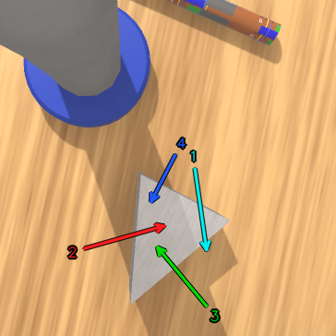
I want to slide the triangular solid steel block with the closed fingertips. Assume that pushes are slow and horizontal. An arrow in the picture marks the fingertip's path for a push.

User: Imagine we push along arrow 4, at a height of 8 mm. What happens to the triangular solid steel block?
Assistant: It slides, and turns counterclockwise by about 20° (seen from above).
